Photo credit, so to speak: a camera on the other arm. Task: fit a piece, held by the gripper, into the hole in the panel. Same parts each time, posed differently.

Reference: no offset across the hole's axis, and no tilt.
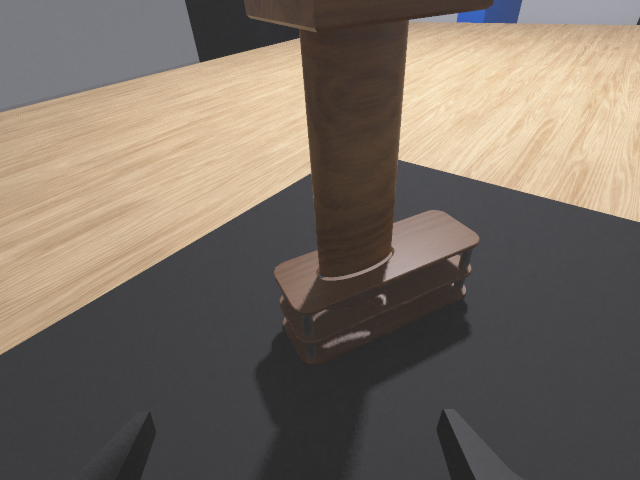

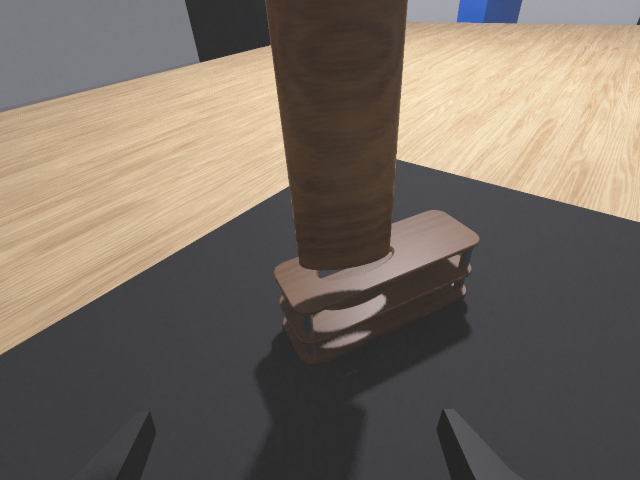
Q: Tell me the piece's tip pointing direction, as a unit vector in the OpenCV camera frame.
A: [0.06, 0.80, 0.60]

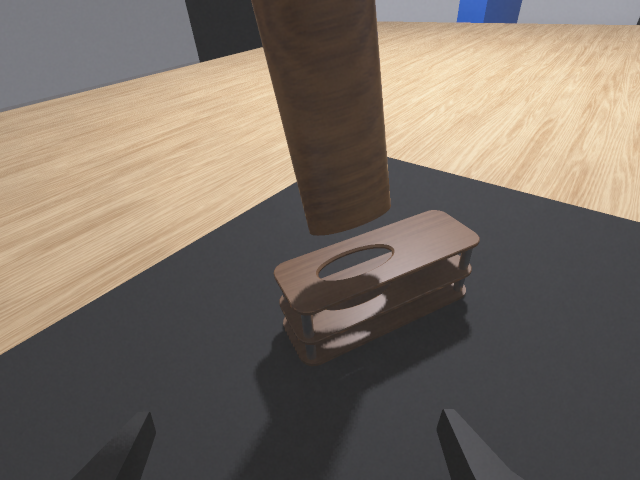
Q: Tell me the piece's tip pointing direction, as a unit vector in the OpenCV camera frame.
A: [0.18, 0.78, 0.59]

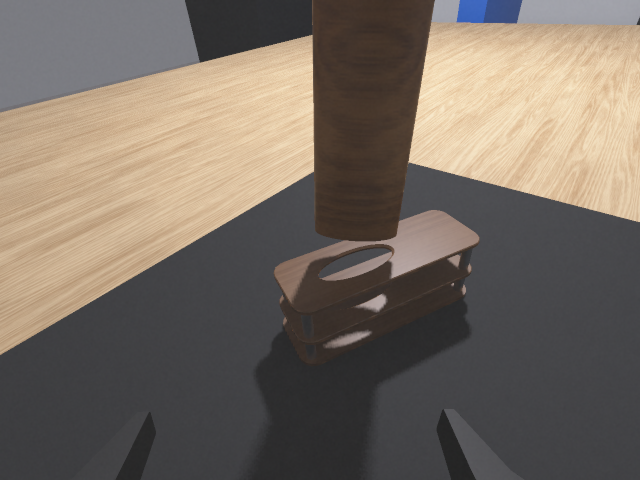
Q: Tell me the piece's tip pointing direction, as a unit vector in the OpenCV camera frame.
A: [0.00, 0.79, 0.61]

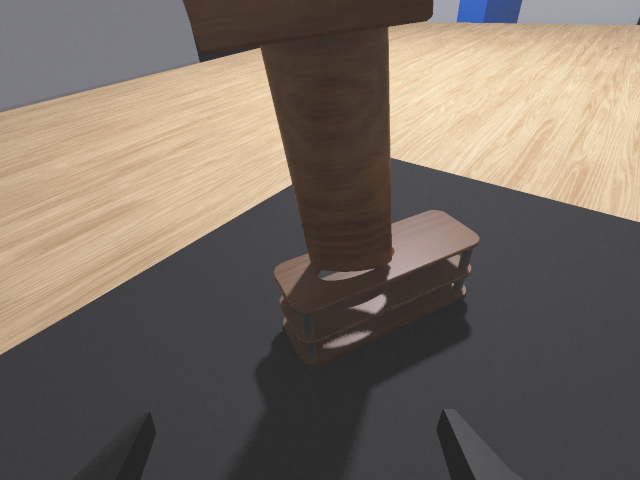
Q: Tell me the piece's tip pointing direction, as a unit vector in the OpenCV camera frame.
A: [0.15, 0.74, 0.66]

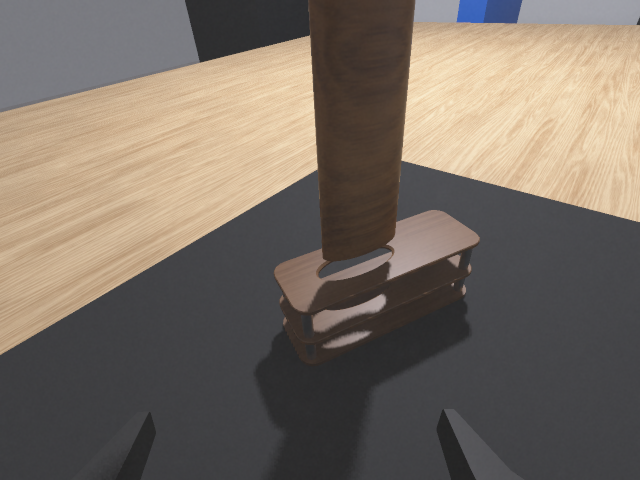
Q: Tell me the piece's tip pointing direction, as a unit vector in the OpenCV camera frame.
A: [0.05, 0.82, 0.57]

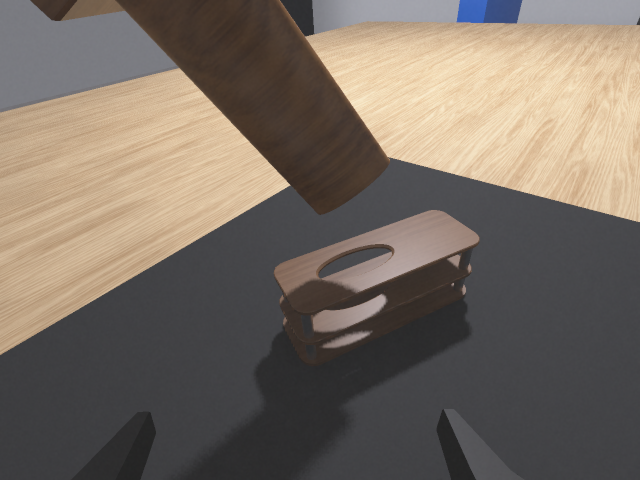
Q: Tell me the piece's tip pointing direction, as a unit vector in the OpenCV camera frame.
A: [0.60, 0.60, 0.53]

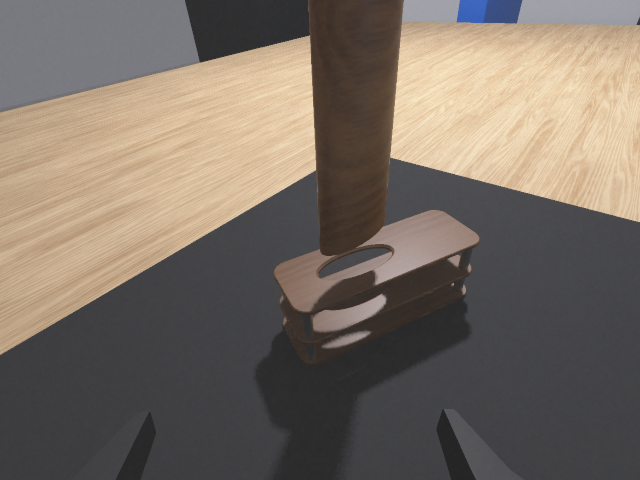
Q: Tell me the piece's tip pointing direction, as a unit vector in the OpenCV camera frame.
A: [0.04, 0.80, 0.59]
